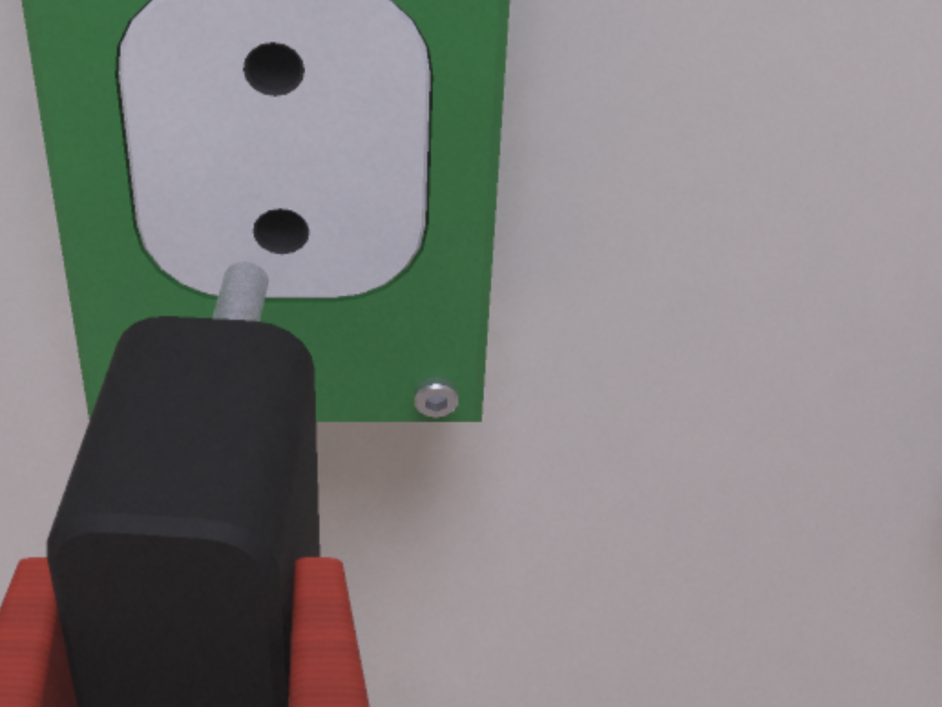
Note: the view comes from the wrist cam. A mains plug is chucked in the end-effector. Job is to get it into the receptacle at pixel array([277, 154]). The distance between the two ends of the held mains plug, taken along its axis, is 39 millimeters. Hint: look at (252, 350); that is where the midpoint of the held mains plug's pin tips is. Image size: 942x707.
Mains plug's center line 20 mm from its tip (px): (217, 498)
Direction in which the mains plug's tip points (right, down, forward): [0.08, -0.58, 0.81]
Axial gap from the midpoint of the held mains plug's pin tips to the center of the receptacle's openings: 0.89 cm
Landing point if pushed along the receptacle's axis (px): (257, 295)
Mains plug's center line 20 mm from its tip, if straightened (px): (236, 498)

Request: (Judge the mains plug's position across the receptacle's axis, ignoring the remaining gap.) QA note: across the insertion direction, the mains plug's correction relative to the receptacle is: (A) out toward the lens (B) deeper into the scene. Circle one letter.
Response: A

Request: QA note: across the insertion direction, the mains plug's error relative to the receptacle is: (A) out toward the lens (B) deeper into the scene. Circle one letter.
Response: B

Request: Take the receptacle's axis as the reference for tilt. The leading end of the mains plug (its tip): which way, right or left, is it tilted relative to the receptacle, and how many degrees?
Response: Right, 5°

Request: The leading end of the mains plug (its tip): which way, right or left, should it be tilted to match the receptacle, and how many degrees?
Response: Left, 5°

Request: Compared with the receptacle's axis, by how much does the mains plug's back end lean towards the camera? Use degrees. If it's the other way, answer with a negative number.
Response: -1

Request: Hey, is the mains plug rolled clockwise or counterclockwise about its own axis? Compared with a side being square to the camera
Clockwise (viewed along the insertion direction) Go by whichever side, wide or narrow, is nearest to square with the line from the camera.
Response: Counterclockwise
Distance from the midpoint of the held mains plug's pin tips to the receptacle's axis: 1.80 cm
